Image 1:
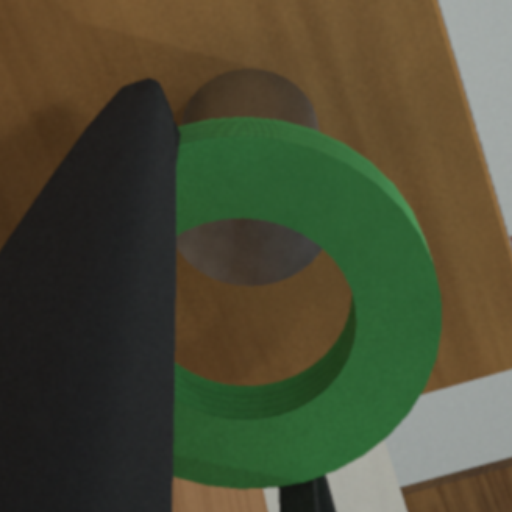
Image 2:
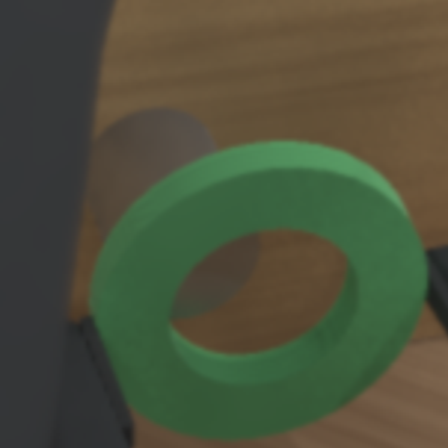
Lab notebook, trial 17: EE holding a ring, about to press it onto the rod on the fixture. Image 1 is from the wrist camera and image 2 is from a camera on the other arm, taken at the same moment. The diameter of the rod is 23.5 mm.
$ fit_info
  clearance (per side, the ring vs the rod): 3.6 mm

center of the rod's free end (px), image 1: (250, 215)
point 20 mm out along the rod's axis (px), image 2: (225, 339)
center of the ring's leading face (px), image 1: (244, 292)
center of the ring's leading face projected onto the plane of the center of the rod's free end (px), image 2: (251, 271)
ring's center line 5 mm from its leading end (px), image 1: (242, 312)
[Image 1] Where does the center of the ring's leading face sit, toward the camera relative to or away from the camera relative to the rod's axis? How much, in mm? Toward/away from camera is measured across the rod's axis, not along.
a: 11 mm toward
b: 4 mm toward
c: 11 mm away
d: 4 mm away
c
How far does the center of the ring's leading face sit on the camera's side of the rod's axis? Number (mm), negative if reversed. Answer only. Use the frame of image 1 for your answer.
-11
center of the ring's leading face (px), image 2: (255, 279)
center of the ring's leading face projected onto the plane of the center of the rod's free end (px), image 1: (244, 283)
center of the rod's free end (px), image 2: (190, 259)
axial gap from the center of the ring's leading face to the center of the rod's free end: 2 mm
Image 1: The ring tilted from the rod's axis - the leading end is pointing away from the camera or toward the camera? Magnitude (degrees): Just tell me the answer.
4° away
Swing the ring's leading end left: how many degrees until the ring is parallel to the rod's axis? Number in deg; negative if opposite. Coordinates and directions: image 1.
2
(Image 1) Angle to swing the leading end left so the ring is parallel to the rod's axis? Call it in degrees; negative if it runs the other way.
2
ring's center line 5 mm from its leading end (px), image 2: (262, 299)
